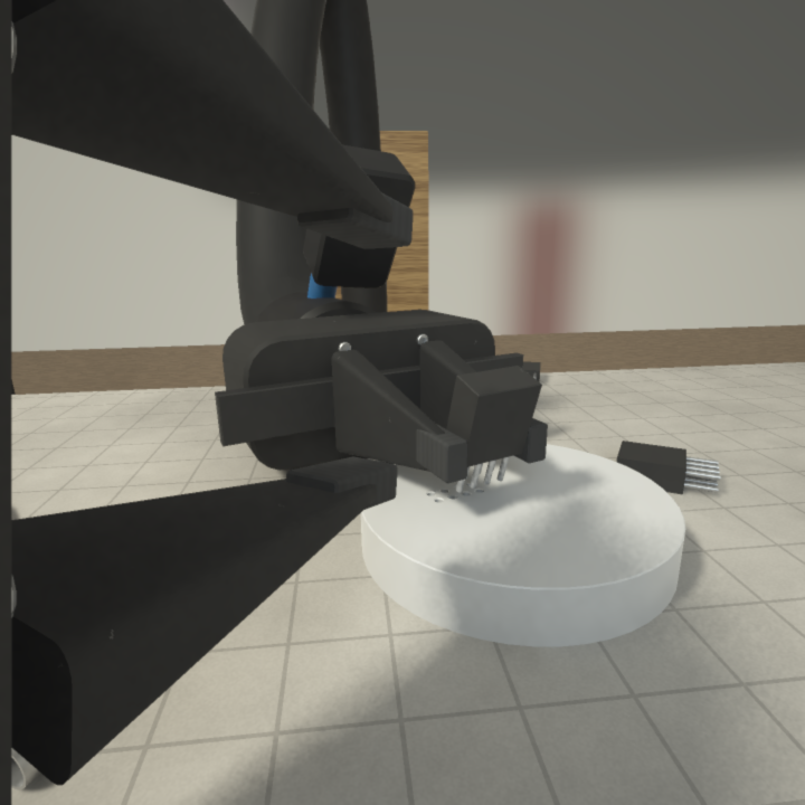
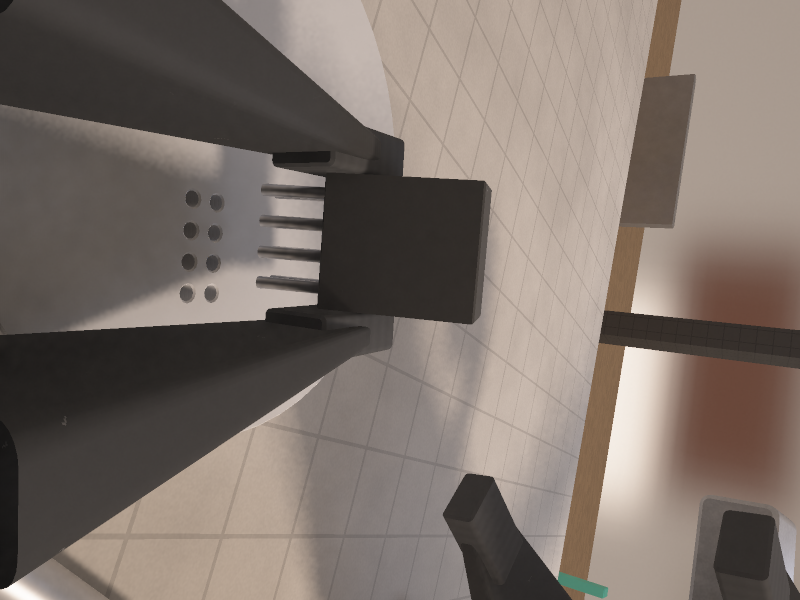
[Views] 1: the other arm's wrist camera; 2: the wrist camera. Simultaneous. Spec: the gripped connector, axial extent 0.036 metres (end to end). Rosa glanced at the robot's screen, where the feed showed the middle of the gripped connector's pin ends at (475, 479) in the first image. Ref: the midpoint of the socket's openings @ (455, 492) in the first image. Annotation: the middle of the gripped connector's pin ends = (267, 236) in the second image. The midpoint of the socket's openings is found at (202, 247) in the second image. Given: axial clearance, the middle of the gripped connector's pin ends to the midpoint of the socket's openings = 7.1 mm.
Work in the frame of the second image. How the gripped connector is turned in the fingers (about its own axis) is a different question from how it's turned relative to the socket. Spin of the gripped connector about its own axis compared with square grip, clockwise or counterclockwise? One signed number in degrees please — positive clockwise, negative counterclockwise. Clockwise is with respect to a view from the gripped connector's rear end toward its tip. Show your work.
Across its tip, its midline runs from (264, 285) to (270, 186)
Square in the fingers, that would run from (264, 285) to (270, 186)
So it's rolled about 0°
=> 0
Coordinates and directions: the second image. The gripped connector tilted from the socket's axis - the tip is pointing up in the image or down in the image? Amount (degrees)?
1 degree up
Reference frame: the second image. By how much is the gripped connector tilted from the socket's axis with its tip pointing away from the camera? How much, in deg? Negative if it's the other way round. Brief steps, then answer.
If it were straight, the gripped connector would be seen about 47° from end-on
It's seen about 65° from end-on
Its rear end leans 65 - 47 = 18° farther from the camera, so its tip points closer to the camera
=> -18
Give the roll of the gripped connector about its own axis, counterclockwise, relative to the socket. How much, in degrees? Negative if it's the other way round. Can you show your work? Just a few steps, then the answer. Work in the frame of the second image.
Across its tip, its midline runs from (264, 285) to (270, 186)
Matched to the socket, that would run from (264, 285) to (271, 186)
So it's rolled about 2° counterclockwise
=> 2
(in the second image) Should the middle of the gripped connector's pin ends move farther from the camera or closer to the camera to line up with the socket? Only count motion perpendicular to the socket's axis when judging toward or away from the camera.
Closer
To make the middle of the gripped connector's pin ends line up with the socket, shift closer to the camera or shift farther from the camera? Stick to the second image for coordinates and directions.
Closer
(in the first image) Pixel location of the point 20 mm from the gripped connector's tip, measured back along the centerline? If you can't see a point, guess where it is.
(488, 427)
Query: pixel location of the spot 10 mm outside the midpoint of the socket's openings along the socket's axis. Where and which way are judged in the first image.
(455, 463)
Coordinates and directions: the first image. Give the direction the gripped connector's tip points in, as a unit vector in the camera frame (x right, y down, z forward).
[-0.11, 0.83, 0.54]
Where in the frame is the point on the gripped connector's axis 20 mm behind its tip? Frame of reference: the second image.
(381, 245)
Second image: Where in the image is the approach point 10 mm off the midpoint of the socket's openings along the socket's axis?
(247, 250)
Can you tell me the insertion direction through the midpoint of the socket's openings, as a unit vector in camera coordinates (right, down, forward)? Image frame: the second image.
[-0.86, -0.10, 0.51]
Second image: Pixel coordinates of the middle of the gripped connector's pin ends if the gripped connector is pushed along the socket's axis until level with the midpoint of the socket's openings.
(237, 234)
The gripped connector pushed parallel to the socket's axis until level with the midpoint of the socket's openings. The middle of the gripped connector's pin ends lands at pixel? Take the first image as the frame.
(474, 499)
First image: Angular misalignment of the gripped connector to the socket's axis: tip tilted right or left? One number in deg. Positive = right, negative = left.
-9
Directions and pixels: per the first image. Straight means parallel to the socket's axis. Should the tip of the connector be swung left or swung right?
It should be swung right.
